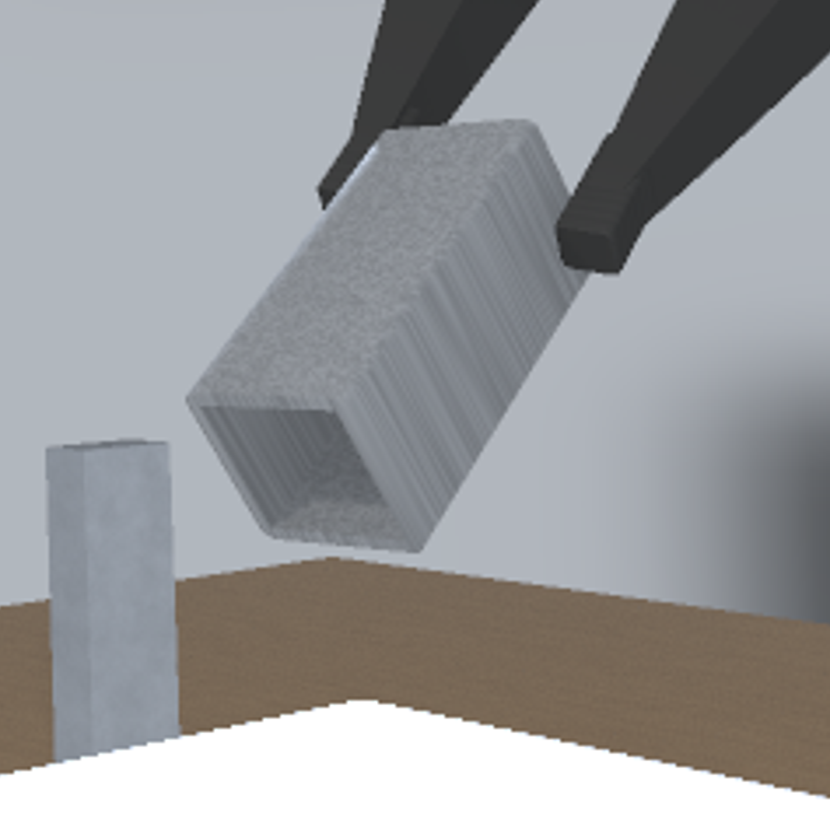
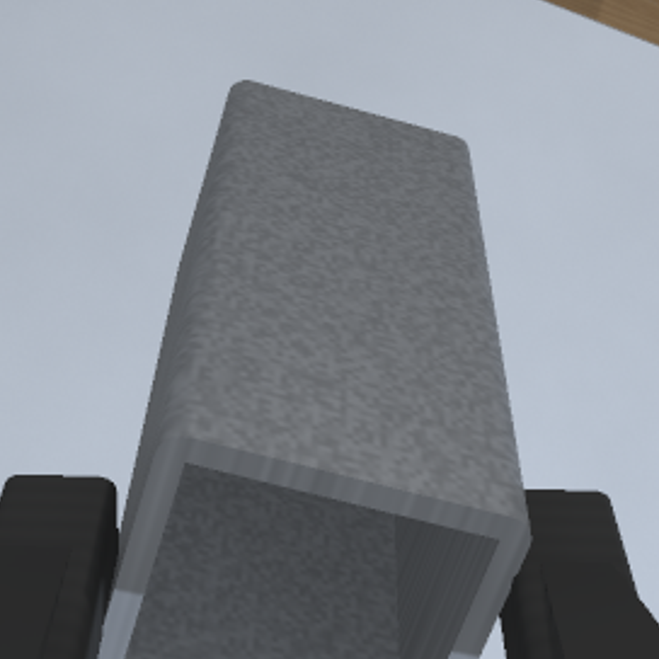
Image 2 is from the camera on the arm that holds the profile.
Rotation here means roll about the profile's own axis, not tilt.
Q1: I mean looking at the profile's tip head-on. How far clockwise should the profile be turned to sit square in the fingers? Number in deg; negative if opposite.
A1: 15
